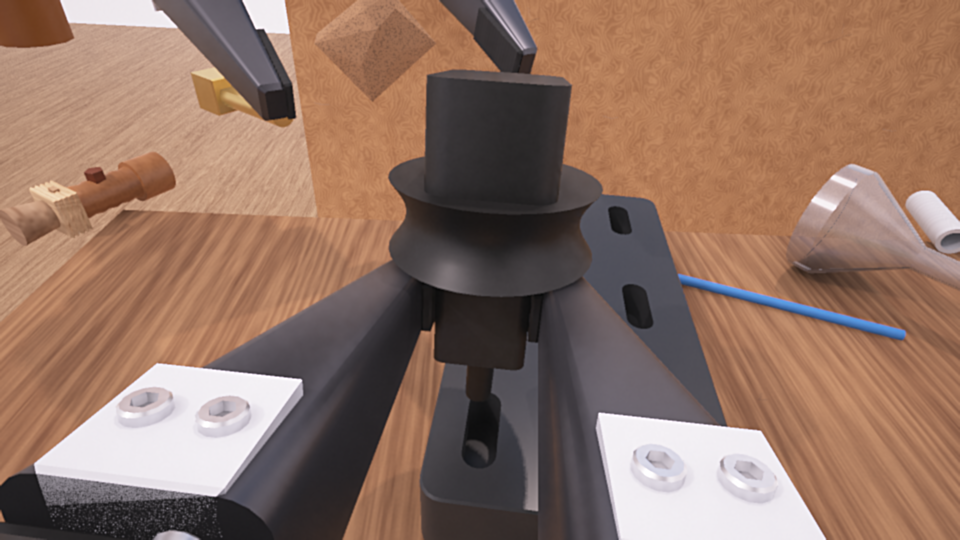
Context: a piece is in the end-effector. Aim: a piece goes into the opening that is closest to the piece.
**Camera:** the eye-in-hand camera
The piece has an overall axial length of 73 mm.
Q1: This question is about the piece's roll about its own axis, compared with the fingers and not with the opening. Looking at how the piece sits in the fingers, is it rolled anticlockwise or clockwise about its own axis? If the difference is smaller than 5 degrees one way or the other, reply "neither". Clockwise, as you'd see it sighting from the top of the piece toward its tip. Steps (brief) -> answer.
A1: Across its tip, its midline runs from (469, 374) to (492, 377)
Square in the fingers, that would run from (469, 374) to (492, 377)
So it's rolled about 0°
Answer: neither
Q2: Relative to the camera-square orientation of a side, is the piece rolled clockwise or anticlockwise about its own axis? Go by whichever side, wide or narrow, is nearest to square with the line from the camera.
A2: Clockwise
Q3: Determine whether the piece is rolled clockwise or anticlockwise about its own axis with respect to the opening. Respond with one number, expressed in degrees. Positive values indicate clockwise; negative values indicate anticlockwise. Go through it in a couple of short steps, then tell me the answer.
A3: Across its tip, its midline runs from (469, 374) to (492, 377)
Matched to the opening, that would run from (469, 374) to (492, 377)
So it's rolled about 0°
Answer: 0
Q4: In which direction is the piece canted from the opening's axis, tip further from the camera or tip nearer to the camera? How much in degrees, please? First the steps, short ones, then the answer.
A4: Tip at (481, 375)
50 mm back along its center line: (495, 187)
If it were straight, that would be at (493, 208)
The difference has a component of 26.2 px further from the camera
At about 2.24 px/mm, that's 26.2 / 2.24 = 11.7 mm
Its top leans asin(11.7 / 50) = 14° that way, so its tip points nearer to the camera
Answer: 14 degrees nearer
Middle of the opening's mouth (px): (482, 427)
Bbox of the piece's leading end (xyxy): [466, 353, 494, 401]
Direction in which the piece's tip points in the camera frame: [-0.06, 0.92, 0.39]
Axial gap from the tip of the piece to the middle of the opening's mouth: 21.5 mm
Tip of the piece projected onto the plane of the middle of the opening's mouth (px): (477, 427)
